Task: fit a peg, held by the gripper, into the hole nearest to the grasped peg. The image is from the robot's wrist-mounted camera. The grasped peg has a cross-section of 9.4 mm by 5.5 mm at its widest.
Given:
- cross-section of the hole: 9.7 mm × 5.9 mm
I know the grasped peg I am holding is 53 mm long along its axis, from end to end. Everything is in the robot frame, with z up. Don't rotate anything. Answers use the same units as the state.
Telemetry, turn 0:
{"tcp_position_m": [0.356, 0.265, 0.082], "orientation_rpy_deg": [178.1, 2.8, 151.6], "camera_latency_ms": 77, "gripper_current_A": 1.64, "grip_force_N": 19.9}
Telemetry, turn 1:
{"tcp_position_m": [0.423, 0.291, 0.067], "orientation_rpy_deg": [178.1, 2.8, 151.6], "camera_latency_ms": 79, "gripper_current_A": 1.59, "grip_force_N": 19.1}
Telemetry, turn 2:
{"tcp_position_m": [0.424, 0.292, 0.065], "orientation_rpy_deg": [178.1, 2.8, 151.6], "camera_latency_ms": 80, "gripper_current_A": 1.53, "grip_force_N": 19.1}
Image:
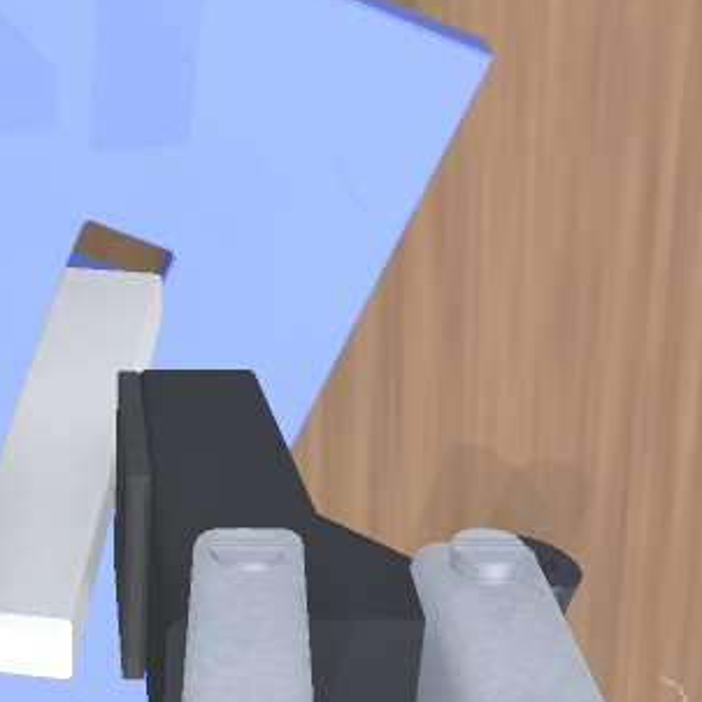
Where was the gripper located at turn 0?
[0.356, 0.265, 0.082]

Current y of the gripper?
0.292 m
